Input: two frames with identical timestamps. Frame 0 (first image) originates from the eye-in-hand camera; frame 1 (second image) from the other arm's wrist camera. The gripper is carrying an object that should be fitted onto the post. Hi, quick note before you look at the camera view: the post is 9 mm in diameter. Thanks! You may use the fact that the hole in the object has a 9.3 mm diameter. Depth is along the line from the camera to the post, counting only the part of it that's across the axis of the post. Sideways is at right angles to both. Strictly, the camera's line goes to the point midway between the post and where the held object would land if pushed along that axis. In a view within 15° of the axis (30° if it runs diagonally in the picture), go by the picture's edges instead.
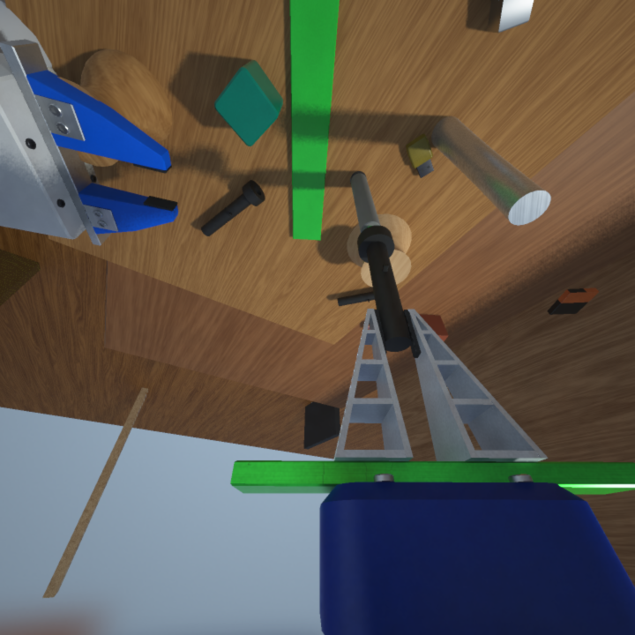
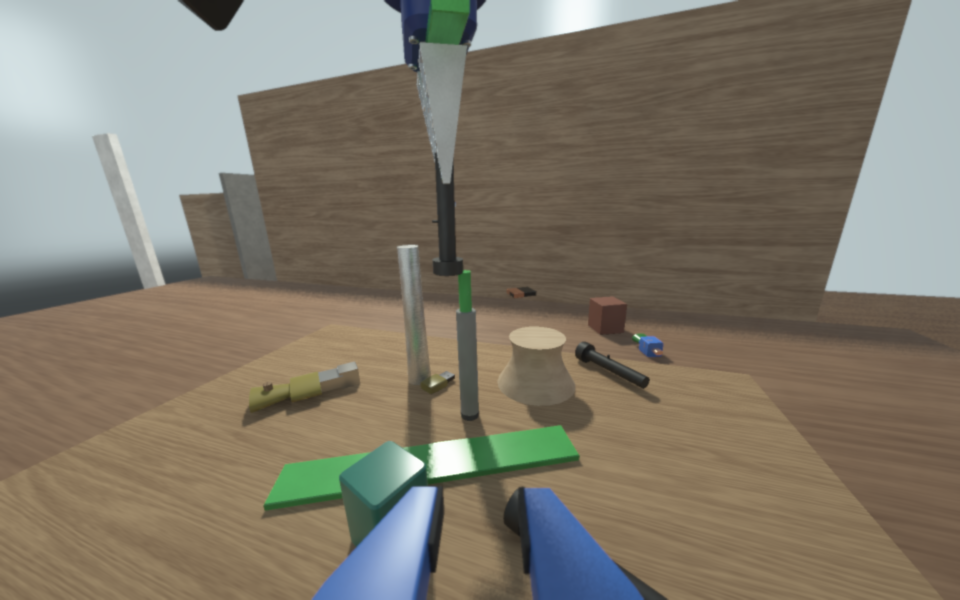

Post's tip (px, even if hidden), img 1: (377, 255)
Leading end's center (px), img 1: (374, 240)
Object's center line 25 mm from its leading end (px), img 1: (380, 267)
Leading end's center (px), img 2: (448, 272)
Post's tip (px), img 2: (464, 271)
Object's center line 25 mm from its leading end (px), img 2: (446, 235)
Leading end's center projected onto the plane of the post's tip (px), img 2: (448, 273)
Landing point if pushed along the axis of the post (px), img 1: (374, 239)

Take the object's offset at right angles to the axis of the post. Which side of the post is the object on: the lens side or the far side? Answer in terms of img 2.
the lens side

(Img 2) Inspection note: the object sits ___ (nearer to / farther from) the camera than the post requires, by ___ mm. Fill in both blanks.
Nearer to, 6 mm

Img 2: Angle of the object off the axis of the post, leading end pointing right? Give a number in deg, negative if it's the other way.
-1
